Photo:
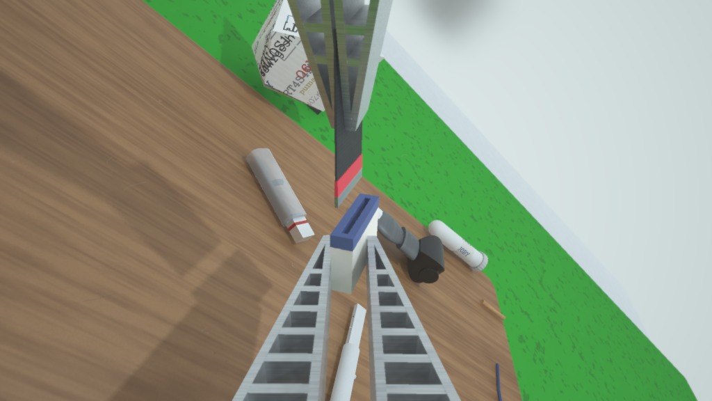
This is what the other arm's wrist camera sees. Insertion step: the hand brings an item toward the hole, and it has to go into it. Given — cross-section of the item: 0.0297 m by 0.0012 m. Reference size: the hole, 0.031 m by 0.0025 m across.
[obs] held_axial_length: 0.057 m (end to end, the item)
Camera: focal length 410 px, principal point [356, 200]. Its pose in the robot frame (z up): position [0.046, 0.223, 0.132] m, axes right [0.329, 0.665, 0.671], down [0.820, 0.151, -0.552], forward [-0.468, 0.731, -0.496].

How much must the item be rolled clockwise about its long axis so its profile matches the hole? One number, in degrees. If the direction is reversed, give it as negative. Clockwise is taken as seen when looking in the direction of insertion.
0
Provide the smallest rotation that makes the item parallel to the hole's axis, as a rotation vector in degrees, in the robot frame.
[-1, 1, 0]
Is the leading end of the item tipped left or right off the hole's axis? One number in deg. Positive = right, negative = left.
1
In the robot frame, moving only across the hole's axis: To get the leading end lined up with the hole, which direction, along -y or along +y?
+y
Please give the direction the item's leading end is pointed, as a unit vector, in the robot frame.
[0.53, 0.45, -0.72]
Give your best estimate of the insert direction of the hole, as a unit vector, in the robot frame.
[0.52, 0.43, -0.74]
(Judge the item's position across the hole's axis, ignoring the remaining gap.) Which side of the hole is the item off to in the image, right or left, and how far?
Left, 3.2 mm
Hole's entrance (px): [356, 213]
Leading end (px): [349, 190]
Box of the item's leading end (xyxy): [334, 176, 361, 207]
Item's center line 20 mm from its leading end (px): [349, 139]
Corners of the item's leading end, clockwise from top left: [359, 176], [361, 176], [337, 207], [334, 207]
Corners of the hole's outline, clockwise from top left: [364, 197], [370, 198], [347, 233], [341, 232]
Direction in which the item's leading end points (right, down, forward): [-0.01, 0.90, 0.44]
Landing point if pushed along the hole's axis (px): [348, 214]
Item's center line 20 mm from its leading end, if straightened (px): [350, 139]
